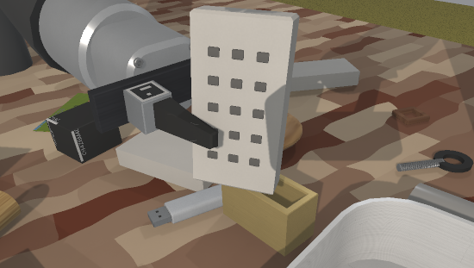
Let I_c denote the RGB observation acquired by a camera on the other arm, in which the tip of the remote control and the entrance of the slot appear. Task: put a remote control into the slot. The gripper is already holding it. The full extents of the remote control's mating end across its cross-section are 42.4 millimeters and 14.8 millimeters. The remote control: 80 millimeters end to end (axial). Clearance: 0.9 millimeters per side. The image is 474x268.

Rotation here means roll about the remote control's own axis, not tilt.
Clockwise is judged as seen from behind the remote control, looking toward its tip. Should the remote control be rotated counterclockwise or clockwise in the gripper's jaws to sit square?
clockwise
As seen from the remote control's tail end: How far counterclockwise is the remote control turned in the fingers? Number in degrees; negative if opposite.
30
